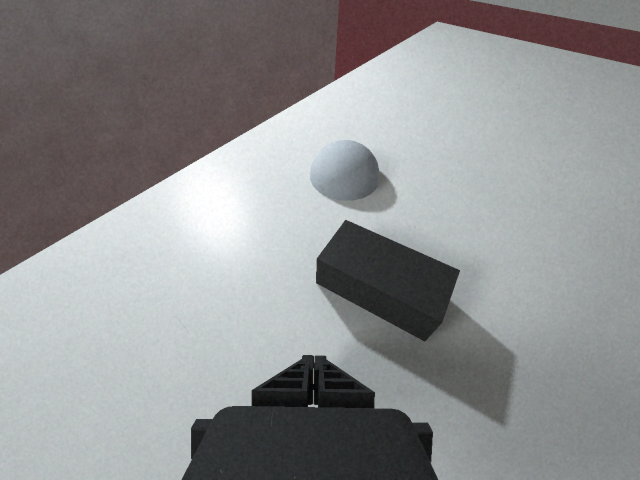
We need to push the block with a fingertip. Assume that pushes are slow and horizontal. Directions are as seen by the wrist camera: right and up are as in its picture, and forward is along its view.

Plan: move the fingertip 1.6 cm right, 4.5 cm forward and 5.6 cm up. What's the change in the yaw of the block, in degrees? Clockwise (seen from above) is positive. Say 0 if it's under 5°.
21

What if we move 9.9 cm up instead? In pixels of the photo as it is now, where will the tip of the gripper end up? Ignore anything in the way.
(313, 197)

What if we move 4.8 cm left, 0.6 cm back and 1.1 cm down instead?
(225, 398)

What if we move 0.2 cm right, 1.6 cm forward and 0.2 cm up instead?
(318, 357)

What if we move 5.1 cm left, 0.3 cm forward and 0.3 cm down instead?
(225, 375)
